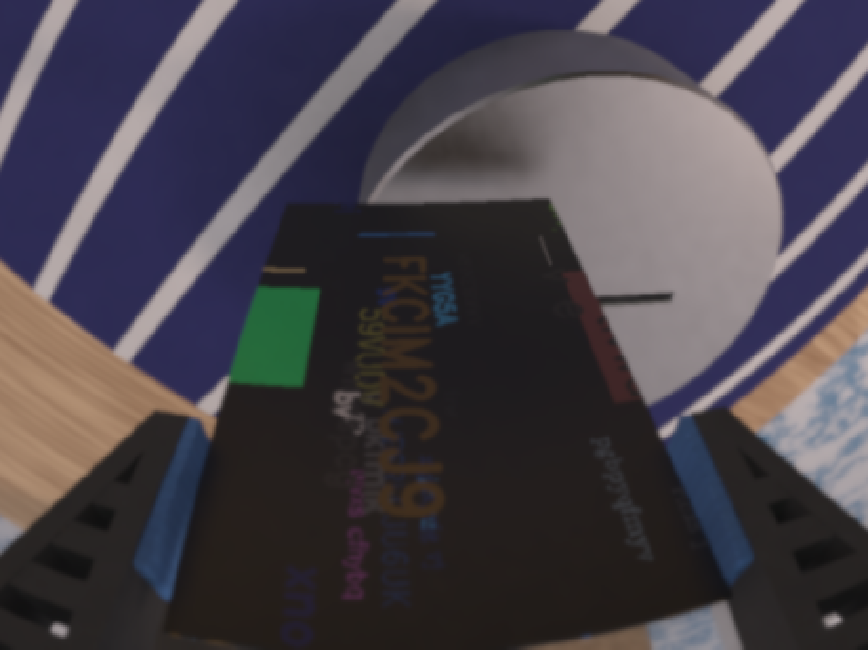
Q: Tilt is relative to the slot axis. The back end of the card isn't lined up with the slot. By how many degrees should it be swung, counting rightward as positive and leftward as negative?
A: -2°
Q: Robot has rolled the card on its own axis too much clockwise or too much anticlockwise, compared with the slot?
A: anticlockwise
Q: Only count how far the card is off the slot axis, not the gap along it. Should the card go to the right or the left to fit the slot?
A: It should go to the right.
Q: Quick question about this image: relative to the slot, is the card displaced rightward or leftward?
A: It's displaced leftward.
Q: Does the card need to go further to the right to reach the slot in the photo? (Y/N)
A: Y
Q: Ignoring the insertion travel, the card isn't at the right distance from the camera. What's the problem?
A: It's too close to the camera.
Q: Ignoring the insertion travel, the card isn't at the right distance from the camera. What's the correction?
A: Move it farther from the camera.
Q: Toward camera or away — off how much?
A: 40.3 mm toward the camera.
